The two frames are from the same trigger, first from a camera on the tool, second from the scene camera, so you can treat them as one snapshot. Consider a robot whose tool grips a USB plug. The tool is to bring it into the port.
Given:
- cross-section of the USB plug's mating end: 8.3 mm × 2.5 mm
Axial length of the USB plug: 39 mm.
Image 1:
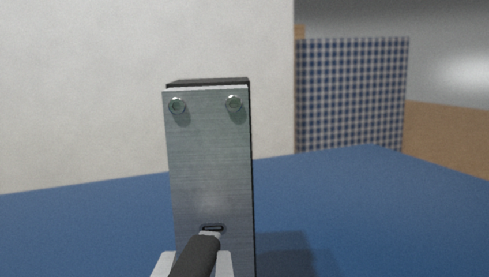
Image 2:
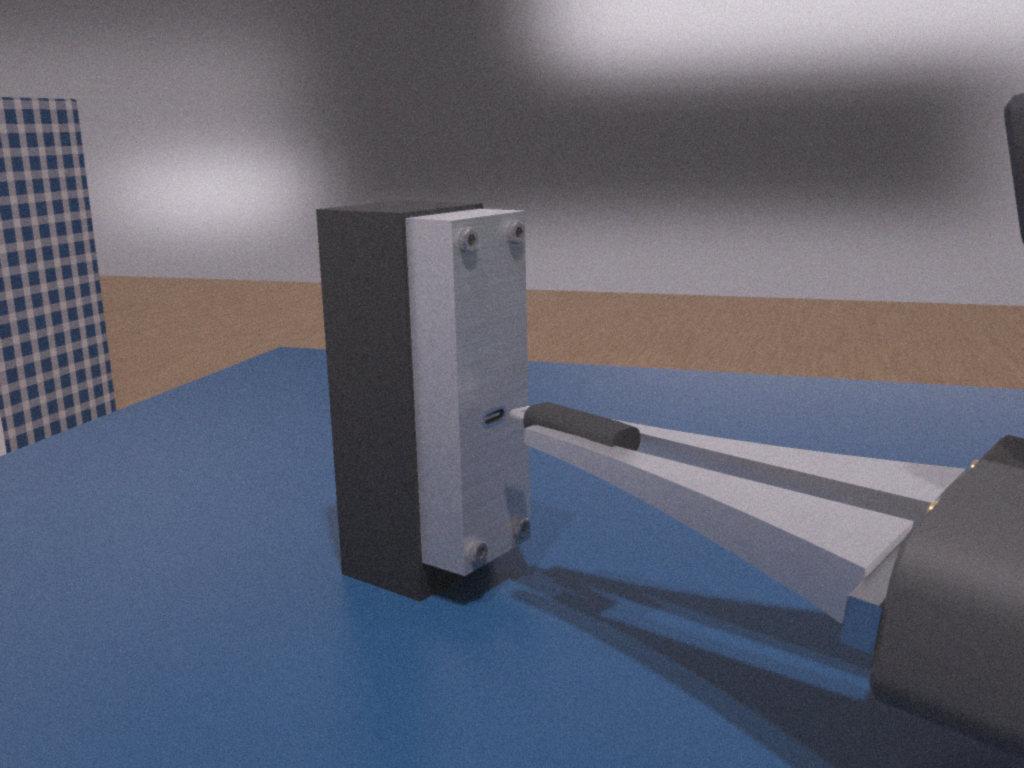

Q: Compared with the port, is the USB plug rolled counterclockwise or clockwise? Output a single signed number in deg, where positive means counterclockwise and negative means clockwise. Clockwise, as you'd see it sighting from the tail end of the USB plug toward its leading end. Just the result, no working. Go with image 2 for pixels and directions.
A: -3

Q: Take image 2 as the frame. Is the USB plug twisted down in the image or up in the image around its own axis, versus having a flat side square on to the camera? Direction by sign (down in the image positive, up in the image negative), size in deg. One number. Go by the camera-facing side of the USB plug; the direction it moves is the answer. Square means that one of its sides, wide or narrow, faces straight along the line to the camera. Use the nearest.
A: 21

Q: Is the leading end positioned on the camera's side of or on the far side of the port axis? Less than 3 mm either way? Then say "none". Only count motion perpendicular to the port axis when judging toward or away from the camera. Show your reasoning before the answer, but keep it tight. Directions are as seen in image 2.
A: Image 2: leading end at [519, 411], port at [494, 416]
Image 1: leading end at [210, 234], port at [212, 229]
Let g be the gap along the axis, d the offset away from image 2's camera, and s the offset downward in image 2
s ≈ -2.6 mm
In image 2 it looks 6.6 mm out along the axis: 0.81 g + 0.59 d = 6.6
In image 1 it looks -0.7 mm across the axis (right is positive): 0.98 d - 0.17 s = -0.7
Solving: g = 9.0 mm, d = -1.2 mm
Final answer: none

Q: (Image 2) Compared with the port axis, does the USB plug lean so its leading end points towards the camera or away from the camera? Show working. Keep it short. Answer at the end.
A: Leading end at [519, 411]
30 mm back along its center line: [600, 435]
If it were straight, that would be at [613, 429]
The difference has a component of 9.8 px towards the camera
At about 1.95 px/mm, that's 9.8 / 1.95 = 5.0 mm
Its tail end leans asin(5.0 / 30) = 10° that way, so its leading end points away from the camera
Final answer: away

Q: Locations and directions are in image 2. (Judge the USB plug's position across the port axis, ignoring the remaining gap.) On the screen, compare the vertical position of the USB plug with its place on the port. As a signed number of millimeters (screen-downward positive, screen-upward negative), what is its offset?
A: -2.6 mm

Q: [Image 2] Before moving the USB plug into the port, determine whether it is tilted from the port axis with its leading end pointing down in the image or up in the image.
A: up

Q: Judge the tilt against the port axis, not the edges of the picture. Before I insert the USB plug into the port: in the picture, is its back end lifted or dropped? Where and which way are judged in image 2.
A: Dropped
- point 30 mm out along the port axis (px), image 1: [206, 275]
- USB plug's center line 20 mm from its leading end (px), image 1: [194, 266]
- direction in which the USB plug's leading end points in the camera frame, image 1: [0.16, -0.24, 0.96]
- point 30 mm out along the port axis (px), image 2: [584, 433]
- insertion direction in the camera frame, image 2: [-0.80, -0.13, 0.58]
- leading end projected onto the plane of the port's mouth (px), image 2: [493, 406]
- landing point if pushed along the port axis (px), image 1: [211, 222]
